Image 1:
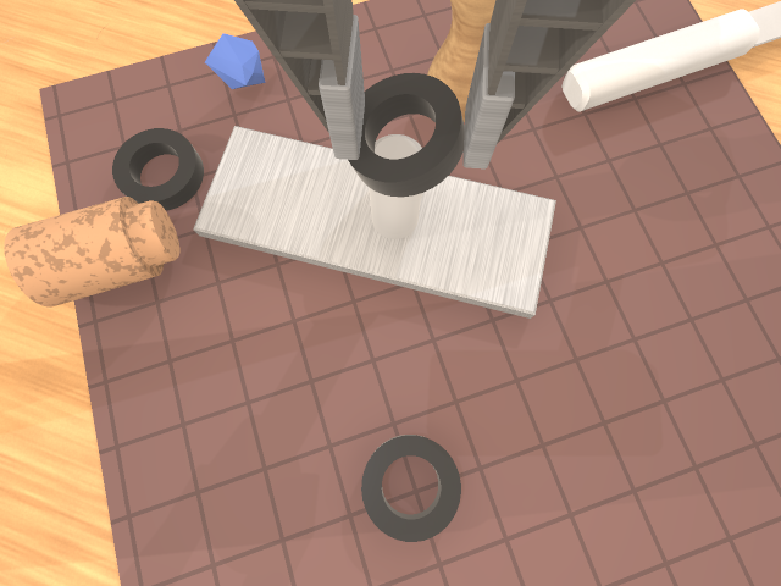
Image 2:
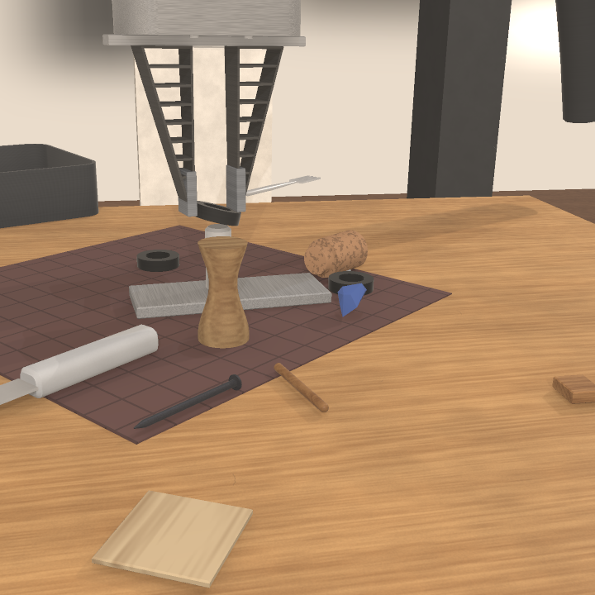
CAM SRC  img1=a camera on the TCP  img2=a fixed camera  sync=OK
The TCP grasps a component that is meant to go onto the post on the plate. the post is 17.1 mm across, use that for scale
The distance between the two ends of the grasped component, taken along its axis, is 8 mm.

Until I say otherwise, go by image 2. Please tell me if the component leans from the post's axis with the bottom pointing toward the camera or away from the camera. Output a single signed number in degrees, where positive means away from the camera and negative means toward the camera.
-7
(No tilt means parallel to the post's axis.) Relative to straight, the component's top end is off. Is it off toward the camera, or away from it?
away
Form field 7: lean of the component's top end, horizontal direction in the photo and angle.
Right, 14°
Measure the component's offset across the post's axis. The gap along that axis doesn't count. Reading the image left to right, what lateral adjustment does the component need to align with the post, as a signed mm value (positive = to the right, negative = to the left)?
+2.3 mm
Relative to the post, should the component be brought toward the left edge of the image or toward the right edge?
It should be brought toward the right edge.
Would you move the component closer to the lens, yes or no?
No
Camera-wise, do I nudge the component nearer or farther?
farther
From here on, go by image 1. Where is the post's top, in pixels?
[396, 156]
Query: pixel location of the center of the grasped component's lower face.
[407, 144]
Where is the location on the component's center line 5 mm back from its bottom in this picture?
[402, 133]
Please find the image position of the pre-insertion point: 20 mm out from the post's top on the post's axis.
[397, 111]
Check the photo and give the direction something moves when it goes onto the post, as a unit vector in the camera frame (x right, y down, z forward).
[0.00, 0.27, 0.96]
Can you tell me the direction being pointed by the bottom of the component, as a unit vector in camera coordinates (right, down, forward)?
[0.27, 0.26, 0.93]
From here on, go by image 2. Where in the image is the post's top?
[218, 226]
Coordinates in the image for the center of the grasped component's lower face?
[214, 219]
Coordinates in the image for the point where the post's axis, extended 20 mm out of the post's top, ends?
[217, 196]
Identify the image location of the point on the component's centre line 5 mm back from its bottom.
[216, 212]
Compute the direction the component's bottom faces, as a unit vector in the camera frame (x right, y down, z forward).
[-0.25, 0.95, 0.18]
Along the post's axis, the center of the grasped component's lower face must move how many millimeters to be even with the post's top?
5.0 mm
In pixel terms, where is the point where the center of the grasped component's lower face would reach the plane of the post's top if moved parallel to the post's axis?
[214, 227]
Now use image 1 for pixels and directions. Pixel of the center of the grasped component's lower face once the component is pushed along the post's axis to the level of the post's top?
[406, 154]
